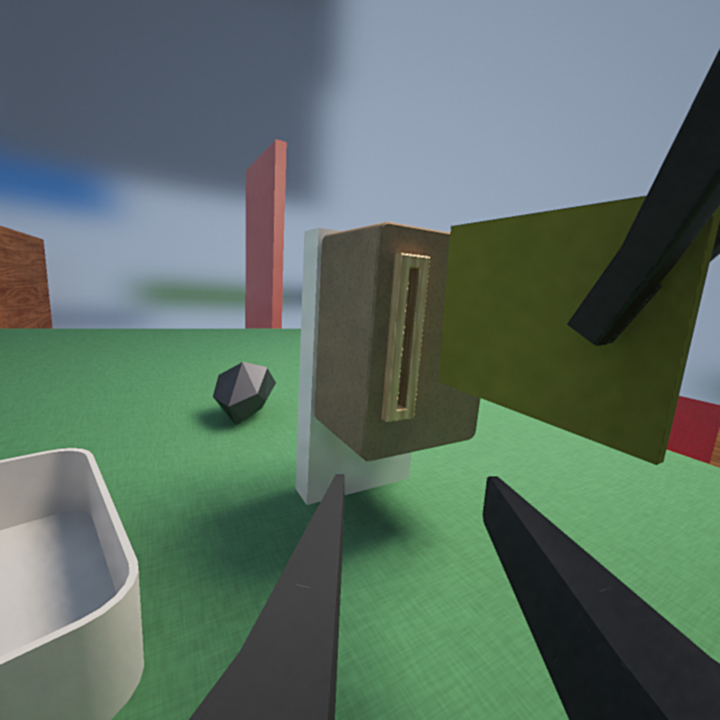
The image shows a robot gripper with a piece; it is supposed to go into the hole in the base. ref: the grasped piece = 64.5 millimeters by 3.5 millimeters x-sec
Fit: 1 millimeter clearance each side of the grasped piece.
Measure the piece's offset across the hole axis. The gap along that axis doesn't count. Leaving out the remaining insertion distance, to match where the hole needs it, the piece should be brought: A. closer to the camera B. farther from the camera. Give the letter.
A
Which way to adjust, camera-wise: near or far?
Near.
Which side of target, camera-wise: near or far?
Far.
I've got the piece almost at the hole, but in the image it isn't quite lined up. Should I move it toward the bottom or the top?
bottom
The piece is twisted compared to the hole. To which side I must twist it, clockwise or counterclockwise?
Clockwise
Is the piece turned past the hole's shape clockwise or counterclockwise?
counterclockwise
